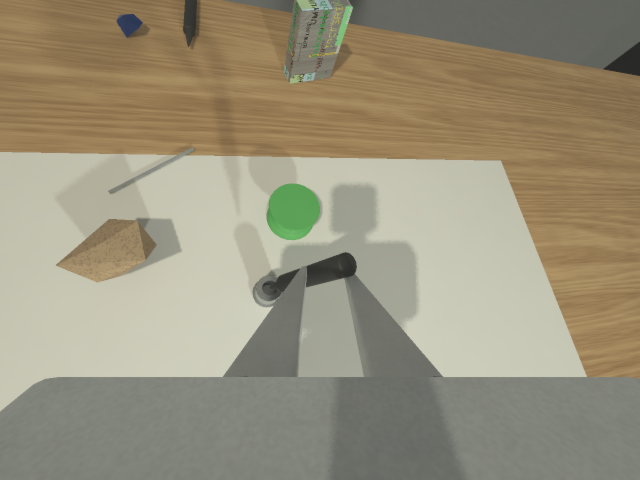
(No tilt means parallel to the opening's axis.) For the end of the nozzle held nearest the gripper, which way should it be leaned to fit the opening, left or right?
left
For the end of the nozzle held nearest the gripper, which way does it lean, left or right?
right
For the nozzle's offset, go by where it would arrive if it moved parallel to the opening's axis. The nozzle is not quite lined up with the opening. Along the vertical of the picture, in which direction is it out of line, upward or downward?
Downward
